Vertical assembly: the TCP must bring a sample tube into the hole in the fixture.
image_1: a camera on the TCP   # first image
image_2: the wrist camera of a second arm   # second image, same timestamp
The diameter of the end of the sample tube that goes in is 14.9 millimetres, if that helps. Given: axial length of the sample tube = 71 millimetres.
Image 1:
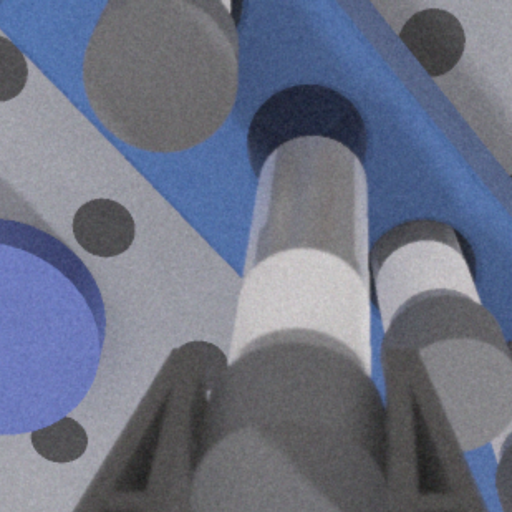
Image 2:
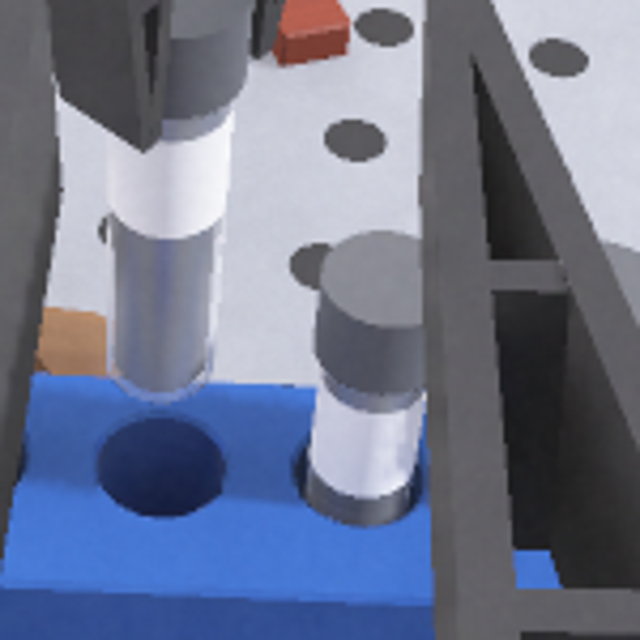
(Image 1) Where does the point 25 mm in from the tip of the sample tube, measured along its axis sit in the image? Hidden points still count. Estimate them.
(306, 267)
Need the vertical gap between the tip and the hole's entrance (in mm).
20 mm
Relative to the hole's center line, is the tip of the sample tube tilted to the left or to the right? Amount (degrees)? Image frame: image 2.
0 deg
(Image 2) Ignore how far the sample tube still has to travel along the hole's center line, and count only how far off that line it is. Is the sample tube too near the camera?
No
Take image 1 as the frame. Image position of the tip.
(312, 185)
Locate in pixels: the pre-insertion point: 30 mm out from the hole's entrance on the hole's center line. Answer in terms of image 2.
(169, 318)
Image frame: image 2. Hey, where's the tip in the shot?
(159, 363)
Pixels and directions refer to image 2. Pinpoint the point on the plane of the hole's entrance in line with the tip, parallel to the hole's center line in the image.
(154, 458)
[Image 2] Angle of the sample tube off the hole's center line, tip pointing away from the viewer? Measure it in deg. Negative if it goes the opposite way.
5
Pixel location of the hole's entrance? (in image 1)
(307, 146)
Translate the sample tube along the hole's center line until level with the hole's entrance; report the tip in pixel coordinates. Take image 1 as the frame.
(307, 138)
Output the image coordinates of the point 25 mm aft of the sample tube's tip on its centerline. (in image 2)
(165, 245)
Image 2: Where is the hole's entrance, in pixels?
(161, 463)
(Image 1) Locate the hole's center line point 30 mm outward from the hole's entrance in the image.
(315, 220)
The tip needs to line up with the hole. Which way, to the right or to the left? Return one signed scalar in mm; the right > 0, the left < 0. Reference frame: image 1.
0
